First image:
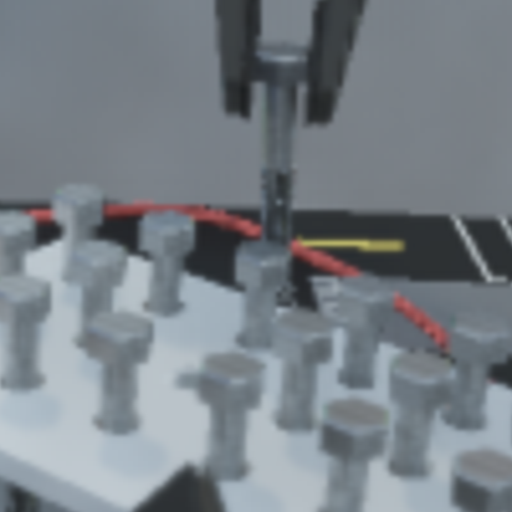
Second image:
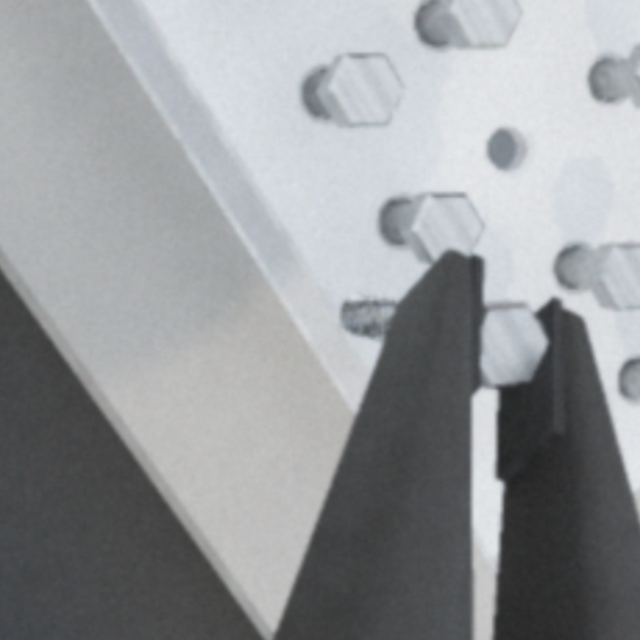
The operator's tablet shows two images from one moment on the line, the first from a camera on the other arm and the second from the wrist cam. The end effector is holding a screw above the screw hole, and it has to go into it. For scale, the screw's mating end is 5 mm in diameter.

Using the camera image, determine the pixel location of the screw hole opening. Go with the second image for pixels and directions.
[509, 148]

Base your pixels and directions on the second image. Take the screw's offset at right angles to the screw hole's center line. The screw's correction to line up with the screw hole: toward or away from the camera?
Away

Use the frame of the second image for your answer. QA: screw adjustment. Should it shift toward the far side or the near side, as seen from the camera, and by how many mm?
Far side, 17.8 mm

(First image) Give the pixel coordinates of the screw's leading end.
[273, 286]

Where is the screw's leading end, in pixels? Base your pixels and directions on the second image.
[357, 314]

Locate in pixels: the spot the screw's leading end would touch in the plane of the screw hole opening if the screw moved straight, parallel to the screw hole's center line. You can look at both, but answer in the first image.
[271, 307]

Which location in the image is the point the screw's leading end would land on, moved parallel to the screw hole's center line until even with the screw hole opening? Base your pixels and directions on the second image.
[348, 311]

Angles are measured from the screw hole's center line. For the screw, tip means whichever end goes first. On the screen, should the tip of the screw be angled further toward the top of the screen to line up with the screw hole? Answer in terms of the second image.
Yes

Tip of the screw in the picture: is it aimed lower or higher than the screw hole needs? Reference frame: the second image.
lower

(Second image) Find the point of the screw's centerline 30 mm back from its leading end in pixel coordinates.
[470, 337]

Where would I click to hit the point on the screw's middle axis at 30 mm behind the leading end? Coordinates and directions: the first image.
[280, 104]

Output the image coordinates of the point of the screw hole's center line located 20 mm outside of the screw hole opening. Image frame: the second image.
[585, 149]

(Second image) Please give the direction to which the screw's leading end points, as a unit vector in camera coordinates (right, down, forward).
[-0.45, -0.07, 0.89]

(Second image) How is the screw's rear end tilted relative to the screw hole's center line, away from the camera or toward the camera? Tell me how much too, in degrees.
Away, 2 degrees

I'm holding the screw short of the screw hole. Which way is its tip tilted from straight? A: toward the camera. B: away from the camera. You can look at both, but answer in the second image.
A

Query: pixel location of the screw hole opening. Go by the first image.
[191, 378]
